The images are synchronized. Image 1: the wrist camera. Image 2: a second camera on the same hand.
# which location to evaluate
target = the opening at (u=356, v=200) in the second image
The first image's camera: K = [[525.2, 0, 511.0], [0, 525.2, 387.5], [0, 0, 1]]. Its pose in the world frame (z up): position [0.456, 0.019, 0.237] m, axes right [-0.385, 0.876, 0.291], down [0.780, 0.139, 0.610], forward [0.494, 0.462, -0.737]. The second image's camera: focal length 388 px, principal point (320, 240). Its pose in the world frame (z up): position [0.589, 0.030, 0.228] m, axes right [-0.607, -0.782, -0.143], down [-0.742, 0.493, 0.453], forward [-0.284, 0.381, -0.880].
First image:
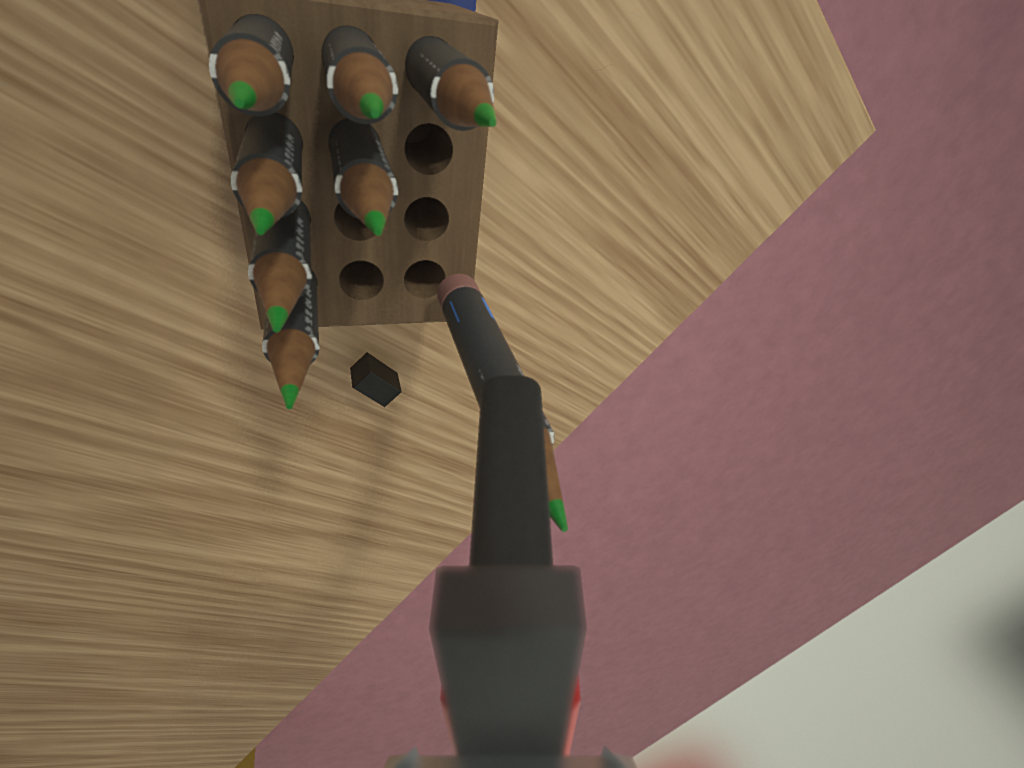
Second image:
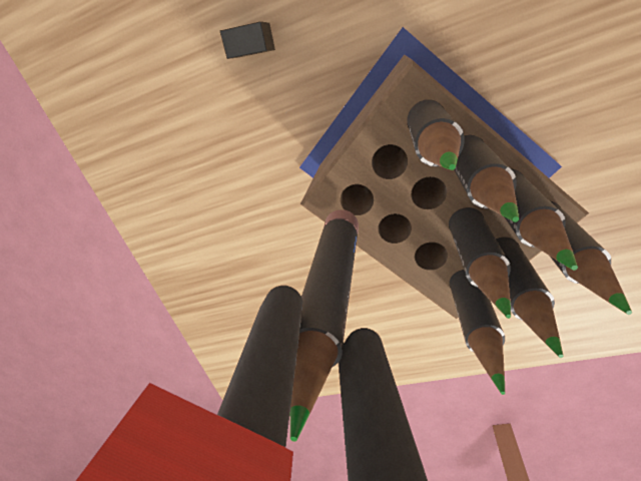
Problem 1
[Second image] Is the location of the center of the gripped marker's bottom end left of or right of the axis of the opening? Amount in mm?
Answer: Left, 5 mm
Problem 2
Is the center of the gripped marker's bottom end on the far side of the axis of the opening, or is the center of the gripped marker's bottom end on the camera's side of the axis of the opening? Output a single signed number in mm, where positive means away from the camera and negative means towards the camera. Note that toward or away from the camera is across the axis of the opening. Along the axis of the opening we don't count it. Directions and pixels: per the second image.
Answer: 9
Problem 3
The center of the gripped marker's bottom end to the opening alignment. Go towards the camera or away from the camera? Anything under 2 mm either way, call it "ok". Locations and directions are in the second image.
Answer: Towards
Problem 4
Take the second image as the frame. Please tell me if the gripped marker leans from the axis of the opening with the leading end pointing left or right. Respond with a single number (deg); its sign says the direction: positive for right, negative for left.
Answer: 0
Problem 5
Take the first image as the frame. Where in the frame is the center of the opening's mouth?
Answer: (424, 279)
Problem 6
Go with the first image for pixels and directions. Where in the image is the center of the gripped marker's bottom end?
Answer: (457, 291)
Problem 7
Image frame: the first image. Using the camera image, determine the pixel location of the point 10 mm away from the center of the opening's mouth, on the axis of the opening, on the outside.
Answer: (429, 291)
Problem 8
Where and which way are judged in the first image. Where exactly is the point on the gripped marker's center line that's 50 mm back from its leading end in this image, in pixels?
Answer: (491, 366)
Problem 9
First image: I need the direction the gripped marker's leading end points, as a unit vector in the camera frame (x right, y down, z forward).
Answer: [-0.29, -0.61, 0.74]
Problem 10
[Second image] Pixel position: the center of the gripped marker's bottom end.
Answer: (341, 224)
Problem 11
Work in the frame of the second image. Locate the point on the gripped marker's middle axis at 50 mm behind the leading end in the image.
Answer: (329, 281)
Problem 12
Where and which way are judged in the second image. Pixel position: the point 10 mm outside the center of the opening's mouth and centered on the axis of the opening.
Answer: (355, 207)
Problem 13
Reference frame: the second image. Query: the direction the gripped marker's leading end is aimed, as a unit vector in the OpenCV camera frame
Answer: [0.14, -0.45, 0.88]
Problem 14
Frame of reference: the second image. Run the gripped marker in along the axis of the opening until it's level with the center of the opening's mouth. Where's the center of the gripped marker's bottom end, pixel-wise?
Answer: (344, 215)
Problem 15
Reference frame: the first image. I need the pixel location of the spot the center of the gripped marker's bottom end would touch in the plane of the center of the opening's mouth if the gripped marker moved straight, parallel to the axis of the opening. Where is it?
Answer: (451, 278)
